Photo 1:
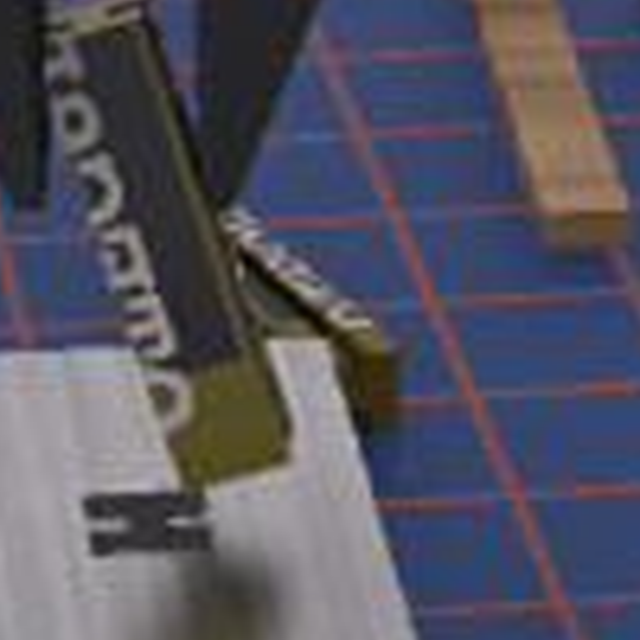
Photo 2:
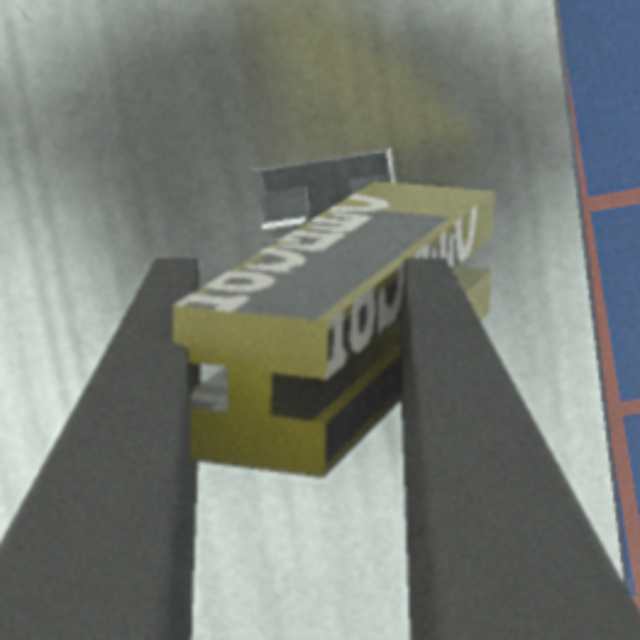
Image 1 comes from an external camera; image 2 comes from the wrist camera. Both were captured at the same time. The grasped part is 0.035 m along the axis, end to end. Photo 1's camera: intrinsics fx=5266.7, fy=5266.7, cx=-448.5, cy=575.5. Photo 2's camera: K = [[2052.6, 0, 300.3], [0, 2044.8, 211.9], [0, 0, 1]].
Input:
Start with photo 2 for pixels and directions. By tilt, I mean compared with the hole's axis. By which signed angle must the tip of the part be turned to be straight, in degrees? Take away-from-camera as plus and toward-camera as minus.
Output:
-10°

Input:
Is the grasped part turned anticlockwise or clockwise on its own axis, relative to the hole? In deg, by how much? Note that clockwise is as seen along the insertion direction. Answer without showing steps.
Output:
9 degrees clockwise

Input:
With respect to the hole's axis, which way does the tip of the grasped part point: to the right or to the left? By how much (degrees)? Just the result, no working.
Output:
18 degrees right

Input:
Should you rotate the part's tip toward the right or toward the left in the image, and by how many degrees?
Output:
Toward the left, 18°

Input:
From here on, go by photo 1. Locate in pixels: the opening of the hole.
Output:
(149, 522)

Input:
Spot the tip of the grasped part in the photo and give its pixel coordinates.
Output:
(239, 460)

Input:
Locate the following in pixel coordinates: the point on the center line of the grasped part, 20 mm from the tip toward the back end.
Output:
(155, 213)

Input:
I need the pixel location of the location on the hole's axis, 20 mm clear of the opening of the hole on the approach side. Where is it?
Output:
(150, 280)

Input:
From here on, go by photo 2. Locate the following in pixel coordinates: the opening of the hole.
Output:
(331, 224)

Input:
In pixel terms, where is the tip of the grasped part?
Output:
(432, 246)

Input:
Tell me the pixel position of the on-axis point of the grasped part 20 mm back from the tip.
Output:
(341, 318)

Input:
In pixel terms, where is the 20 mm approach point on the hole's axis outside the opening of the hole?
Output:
(335, 337)

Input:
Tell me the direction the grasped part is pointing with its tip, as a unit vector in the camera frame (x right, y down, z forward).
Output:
[0.32, -0.19, 0.93]

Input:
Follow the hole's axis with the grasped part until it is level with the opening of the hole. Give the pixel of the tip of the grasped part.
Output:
(427, 220)

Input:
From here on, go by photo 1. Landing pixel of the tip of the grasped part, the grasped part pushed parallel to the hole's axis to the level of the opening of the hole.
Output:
(238, 522)

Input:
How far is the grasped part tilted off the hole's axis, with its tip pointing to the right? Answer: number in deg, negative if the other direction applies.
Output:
18

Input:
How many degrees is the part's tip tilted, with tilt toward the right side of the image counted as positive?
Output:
18°
